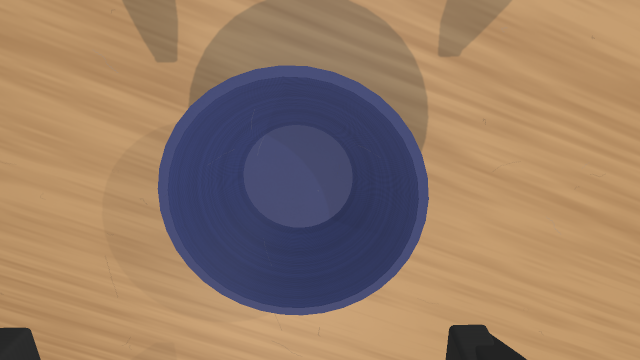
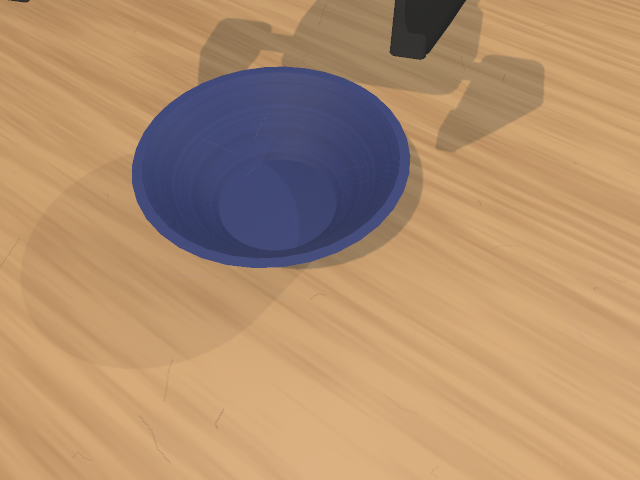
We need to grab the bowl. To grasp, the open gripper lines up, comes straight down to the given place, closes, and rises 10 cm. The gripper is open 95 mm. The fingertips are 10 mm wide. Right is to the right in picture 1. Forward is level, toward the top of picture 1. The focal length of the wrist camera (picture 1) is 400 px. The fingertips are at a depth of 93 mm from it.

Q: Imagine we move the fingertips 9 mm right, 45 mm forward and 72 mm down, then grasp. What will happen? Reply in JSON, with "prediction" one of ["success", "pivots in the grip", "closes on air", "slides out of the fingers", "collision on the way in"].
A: {"prediction": "slides out of the fingers"}

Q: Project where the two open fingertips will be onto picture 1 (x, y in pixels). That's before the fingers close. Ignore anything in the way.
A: (166, 103) and (429, 98)

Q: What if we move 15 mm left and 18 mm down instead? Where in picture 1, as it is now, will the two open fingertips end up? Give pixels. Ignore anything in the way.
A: (27, 299) and (370, 297)
